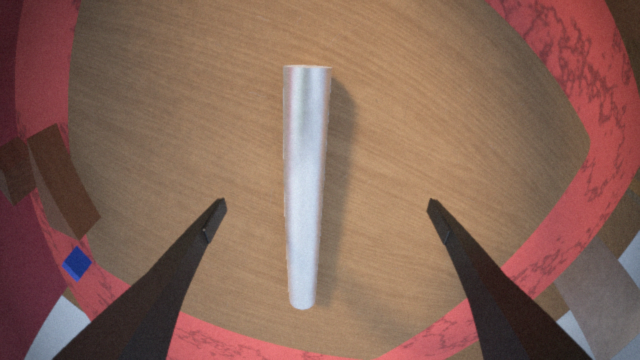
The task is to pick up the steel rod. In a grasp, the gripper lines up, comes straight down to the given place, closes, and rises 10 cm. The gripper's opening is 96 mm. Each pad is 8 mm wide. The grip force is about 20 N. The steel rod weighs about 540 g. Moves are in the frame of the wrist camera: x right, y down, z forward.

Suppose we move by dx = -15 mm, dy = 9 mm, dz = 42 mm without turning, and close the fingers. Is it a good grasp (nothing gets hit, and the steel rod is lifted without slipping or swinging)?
Yes

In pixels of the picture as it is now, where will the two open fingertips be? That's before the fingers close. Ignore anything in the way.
(229, 211) and (378, 213)

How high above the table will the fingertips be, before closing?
7 mm
